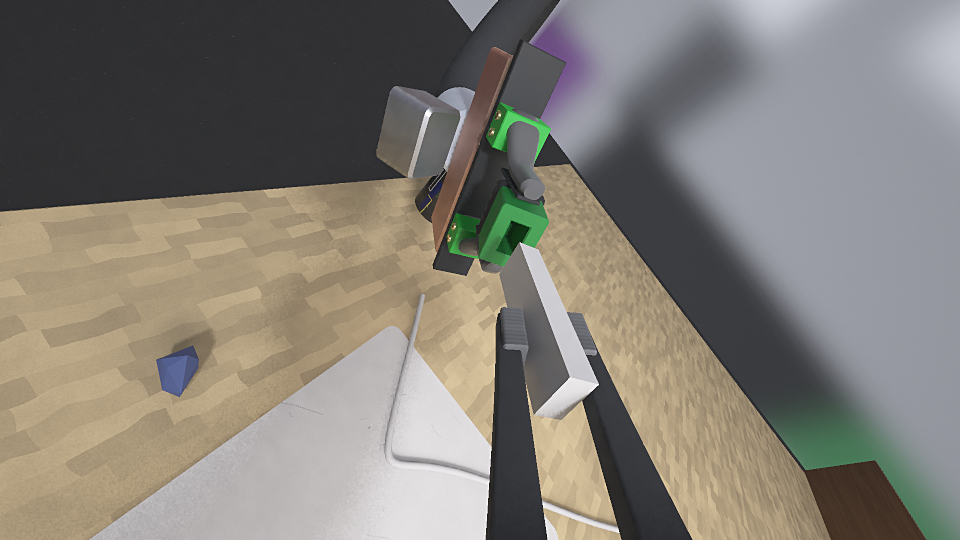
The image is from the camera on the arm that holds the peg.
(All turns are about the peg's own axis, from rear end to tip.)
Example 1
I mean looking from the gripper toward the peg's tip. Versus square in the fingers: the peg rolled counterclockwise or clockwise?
clockwise
